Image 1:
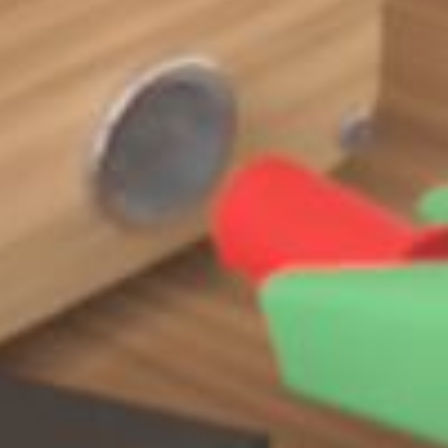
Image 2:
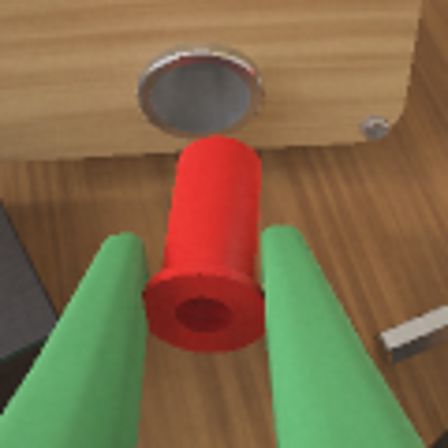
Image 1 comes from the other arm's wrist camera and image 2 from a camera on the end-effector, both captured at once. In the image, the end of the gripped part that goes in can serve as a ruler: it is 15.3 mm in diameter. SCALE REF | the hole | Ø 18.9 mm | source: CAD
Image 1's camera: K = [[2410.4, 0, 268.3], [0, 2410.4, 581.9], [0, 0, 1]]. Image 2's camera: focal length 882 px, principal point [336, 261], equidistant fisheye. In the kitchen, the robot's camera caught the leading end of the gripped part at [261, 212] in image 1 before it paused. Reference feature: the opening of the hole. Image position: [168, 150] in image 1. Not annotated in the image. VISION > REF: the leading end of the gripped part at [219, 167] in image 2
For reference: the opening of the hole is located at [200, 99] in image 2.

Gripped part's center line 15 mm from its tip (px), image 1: [335, 255]
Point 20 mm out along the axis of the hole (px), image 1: [275, 216]
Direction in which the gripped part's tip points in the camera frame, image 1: [-0.60, -0.45, 0.67]
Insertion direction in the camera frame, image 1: [-0.67, -0.50, 0.54]
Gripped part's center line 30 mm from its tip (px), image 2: [206, 297]
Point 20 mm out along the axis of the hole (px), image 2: [201, 181]
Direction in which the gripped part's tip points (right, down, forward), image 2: [-0.02, -0.76, 0.65]
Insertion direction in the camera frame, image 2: [-0.10, -0.83, 0.54]
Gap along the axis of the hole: 14 mm
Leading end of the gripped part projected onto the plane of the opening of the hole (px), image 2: [218, 112]
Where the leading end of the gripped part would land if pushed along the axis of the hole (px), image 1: [188, 167]
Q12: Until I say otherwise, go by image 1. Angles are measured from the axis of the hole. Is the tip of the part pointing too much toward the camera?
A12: No
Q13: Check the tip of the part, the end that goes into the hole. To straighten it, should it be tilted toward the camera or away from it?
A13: Toward the camera
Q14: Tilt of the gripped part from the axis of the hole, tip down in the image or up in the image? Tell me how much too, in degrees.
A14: Down, 1°
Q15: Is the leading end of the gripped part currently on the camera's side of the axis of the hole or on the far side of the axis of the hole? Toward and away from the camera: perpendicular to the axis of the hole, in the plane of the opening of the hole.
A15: Far side
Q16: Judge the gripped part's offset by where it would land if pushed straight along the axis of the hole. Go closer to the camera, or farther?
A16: Closer.
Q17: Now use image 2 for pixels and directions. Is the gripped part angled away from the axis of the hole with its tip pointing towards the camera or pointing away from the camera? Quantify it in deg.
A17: Away, 7°
